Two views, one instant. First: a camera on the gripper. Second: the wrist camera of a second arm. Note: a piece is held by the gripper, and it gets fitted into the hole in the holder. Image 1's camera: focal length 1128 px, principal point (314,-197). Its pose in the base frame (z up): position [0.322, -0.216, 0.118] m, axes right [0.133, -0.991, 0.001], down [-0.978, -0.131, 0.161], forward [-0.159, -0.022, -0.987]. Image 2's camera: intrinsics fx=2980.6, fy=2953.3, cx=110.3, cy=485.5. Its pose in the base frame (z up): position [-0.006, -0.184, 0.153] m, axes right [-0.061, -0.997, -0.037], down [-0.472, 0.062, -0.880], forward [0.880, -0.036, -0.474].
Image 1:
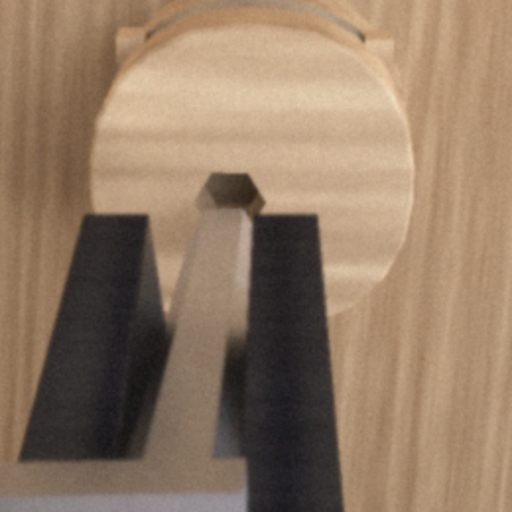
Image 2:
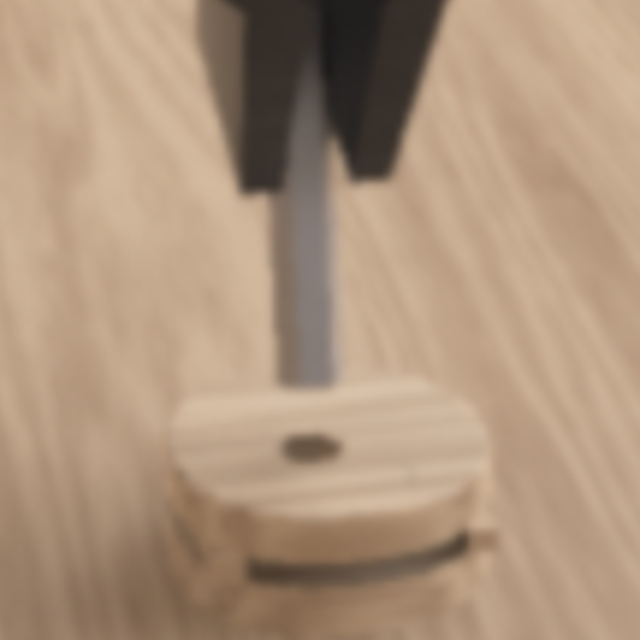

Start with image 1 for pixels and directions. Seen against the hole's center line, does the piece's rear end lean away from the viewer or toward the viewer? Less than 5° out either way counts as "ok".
Toward
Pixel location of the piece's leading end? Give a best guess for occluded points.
(225,240)
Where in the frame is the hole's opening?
(229,202)
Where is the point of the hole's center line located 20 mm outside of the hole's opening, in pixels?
(212,323)
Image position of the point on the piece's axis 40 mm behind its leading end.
(192,427)
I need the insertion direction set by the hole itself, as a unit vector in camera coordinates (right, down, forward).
[0.00, -0.16, 0.99]
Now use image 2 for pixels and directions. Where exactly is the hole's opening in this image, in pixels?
(309,448)
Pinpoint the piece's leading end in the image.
(310,385)
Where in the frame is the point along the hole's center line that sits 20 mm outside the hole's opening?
(308,271)
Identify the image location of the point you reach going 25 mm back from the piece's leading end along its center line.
(299,141)
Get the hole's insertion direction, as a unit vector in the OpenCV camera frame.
[0.04, 0.88, 0.47]
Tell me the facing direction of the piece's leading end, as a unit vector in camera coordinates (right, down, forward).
[0.06, 0.97, 0.23]
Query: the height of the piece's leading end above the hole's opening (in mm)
7.2 mm
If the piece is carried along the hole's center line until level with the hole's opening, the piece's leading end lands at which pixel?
(310,448)
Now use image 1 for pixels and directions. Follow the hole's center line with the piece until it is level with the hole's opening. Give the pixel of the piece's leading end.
(230,202)
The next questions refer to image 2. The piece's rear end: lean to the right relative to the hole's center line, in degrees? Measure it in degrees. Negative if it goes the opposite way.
-2
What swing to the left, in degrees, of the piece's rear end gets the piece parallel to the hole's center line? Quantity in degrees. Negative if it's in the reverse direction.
-2
